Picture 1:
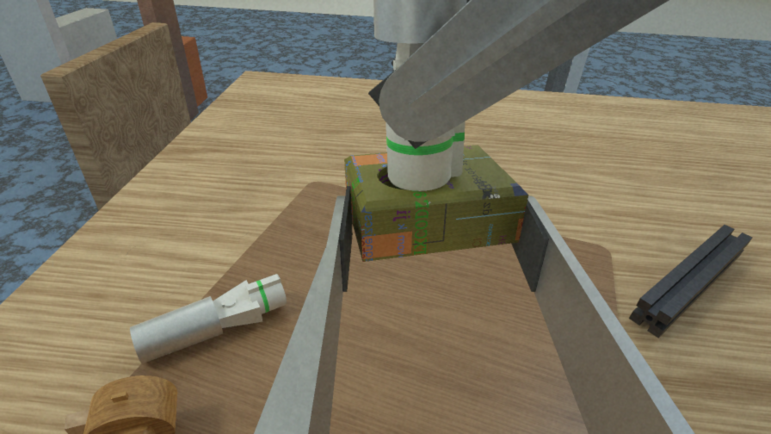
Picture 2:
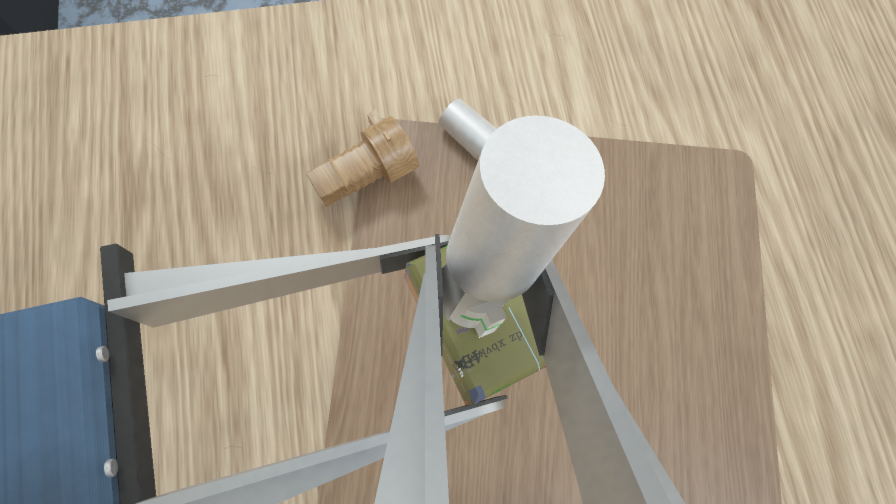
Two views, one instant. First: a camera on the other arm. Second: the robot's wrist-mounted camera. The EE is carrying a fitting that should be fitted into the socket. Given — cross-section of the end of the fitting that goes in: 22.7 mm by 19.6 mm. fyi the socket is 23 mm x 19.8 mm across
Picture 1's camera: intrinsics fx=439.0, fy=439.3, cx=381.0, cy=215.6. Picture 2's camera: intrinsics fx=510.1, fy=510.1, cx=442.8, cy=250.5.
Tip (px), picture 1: (419, 176)
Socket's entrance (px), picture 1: (409, 175)
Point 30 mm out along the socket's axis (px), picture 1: (411, 78)
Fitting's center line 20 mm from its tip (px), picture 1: (419, 114)
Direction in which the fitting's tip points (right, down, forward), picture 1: [0.04, 0.85, 0.53]
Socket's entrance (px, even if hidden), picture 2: (473, 289)
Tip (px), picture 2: (469, 299)
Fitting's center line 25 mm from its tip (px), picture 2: (482, 276)
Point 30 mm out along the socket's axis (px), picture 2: (492, 262)
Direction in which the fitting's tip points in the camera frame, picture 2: [-0.10, 0.35, 0.93]
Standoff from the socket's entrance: 0.05 cm
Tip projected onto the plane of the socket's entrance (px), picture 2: (469, 299)
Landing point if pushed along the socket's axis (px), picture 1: (419, 178)
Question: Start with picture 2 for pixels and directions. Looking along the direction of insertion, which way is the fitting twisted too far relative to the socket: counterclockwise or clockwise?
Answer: clockwise
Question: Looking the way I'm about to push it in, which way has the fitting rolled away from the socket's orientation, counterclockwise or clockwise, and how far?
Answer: Clockwise, 3°.
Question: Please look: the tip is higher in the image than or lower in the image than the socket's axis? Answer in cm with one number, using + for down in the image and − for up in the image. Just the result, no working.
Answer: 0.36
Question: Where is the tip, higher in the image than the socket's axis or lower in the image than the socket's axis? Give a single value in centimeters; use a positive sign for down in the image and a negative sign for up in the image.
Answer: 0.36
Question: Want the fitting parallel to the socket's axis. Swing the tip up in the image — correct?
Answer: Yes
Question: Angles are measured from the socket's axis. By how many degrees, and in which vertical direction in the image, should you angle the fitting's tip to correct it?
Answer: 2° up
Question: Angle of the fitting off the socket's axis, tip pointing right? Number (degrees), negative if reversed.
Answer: 1
